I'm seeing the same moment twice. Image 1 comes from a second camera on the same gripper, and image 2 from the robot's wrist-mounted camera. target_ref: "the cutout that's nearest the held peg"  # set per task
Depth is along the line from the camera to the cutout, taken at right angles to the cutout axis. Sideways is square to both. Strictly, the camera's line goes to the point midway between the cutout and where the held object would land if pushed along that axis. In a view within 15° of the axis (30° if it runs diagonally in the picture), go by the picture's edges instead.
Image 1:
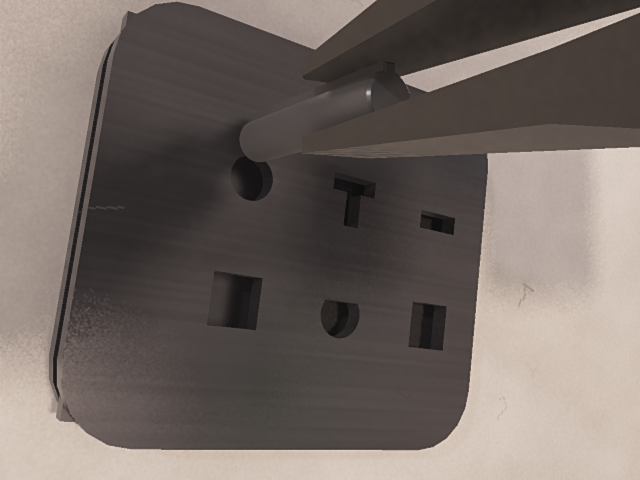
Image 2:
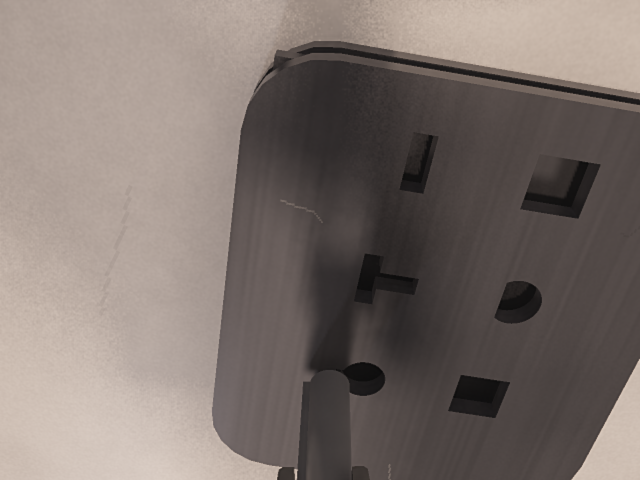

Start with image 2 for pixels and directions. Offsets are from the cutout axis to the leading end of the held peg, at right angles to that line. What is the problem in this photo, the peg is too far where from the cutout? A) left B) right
A
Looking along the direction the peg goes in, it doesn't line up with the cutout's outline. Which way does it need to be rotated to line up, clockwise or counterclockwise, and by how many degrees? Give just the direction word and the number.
clockwise 10
